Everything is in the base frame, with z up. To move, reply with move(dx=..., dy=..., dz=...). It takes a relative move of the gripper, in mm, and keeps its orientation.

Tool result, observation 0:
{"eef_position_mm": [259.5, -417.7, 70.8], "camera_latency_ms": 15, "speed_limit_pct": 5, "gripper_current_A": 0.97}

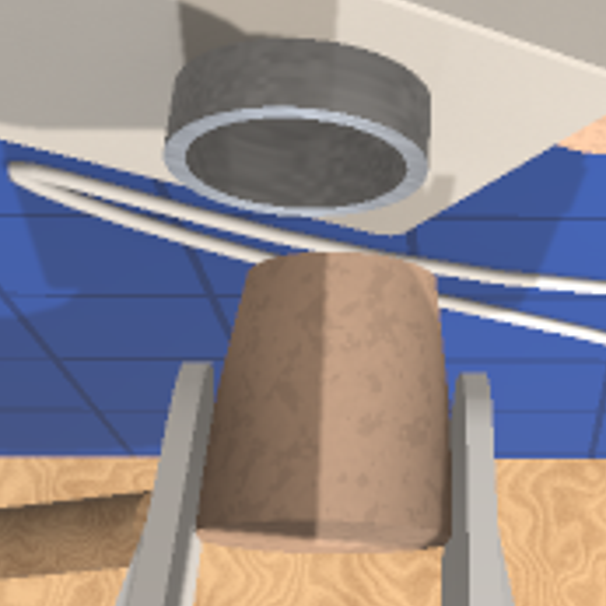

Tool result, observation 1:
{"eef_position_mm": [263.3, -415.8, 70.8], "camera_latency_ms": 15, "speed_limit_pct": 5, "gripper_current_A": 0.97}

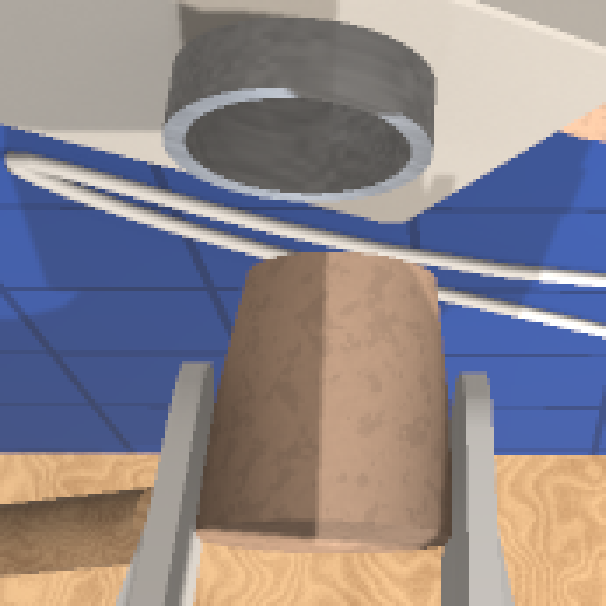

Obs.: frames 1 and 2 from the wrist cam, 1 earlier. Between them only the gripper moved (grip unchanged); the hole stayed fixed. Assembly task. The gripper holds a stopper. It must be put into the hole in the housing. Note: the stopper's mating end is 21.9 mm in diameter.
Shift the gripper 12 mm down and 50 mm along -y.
move(dx=0.0, dy=-50.0, dz=-12.0)
